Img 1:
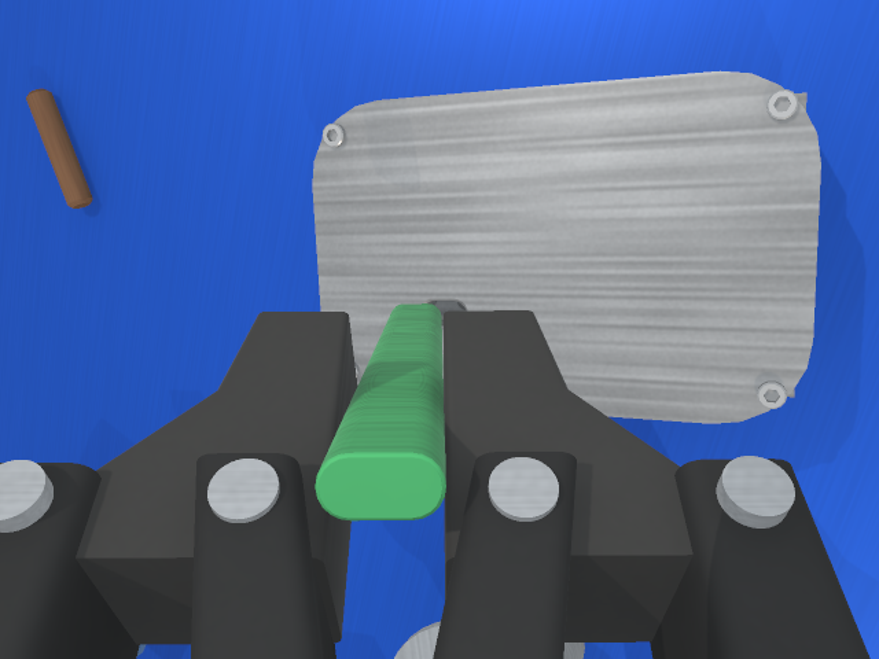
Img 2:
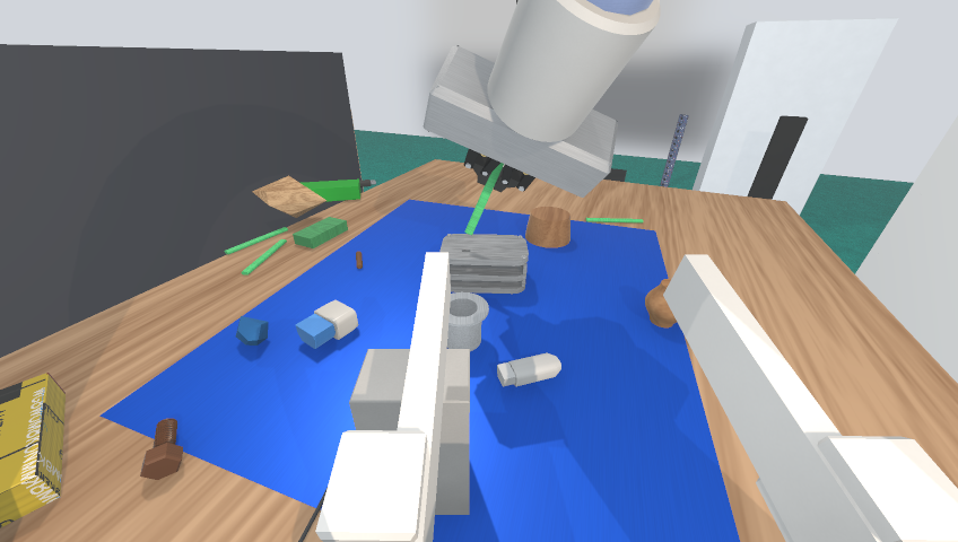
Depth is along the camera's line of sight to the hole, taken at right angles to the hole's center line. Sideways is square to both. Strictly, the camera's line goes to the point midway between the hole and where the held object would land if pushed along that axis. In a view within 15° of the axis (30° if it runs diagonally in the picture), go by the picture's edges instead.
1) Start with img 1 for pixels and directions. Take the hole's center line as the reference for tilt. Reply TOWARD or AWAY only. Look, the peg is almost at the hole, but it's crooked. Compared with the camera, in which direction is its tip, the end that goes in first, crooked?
AWAY
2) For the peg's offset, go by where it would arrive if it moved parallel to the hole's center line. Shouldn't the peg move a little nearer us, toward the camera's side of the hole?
No
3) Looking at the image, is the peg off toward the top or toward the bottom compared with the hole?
It's off toward the top of the image.
